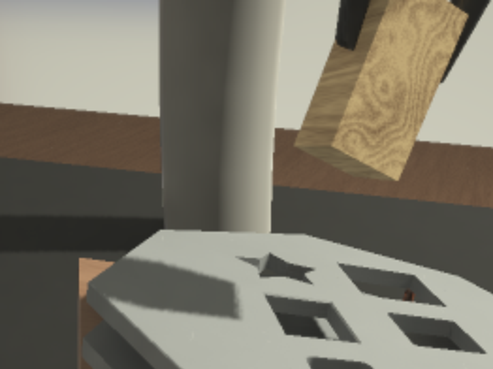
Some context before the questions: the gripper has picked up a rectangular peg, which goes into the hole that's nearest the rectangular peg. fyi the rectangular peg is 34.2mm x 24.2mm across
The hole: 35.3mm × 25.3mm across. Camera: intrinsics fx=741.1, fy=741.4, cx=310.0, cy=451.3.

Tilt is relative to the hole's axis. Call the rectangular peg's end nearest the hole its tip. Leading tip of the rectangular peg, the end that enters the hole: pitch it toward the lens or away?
Away
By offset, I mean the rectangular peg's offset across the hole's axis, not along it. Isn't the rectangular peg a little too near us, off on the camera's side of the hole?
No
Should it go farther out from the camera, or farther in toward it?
Farther in toward the camera, 7 mm.
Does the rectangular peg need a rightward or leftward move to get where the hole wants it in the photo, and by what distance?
Rightward, 1 mm
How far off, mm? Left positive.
1 mm
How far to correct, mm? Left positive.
-1 mm
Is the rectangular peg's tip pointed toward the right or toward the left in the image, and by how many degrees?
Toward the left, 8.9°
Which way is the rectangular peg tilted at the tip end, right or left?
Left
